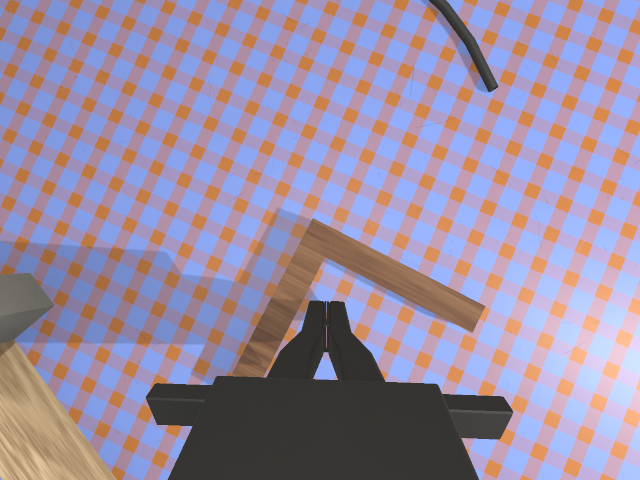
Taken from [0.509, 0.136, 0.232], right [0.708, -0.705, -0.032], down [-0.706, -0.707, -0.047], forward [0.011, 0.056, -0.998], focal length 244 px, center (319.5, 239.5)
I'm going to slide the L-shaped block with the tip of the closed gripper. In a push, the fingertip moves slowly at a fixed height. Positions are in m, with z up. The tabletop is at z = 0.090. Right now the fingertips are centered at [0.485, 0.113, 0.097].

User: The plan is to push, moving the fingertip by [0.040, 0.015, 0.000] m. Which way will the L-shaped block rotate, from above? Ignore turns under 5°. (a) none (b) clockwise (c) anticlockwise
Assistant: a

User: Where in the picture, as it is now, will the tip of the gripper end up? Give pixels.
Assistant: [358, 241]
